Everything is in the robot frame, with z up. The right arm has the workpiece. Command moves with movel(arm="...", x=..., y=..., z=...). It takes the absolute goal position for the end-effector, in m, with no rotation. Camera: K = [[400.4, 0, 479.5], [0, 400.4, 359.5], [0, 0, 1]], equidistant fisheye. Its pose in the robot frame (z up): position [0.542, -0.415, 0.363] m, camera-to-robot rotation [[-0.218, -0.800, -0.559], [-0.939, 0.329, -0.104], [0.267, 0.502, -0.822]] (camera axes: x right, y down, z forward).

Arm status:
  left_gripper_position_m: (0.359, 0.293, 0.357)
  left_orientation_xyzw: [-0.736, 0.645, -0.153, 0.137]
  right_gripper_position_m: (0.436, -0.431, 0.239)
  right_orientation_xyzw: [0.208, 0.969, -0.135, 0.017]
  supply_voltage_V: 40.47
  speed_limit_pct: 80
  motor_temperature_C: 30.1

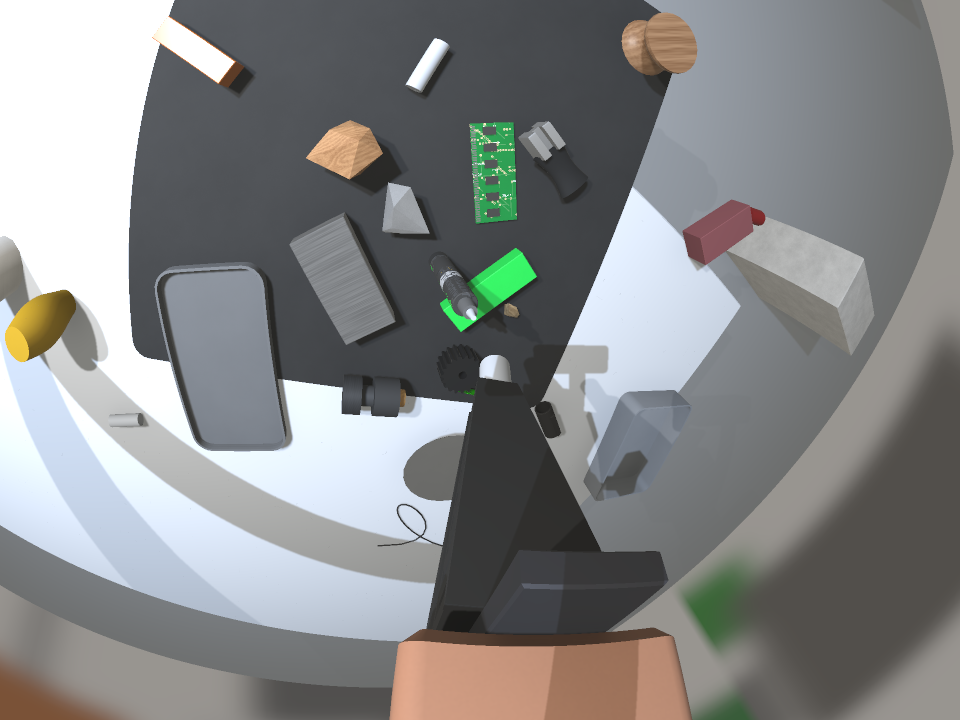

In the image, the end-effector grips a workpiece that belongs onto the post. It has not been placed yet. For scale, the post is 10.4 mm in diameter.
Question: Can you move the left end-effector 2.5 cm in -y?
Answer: movel(arm="left", x=0.359, y=0.268, z=0.357)
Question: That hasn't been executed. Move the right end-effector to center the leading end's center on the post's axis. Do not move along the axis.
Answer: movel(arm="right", x=0.432, y=-0.436, z=0.239)
